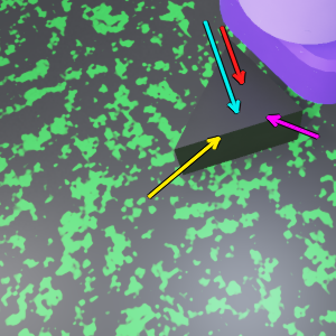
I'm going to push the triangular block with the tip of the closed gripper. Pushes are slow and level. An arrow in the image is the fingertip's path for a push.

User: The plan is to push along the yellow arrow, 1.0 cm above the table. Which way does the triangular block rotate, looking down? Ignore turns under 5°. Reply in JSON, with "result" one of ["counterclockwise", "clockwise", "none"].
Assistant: {"result": "none"}
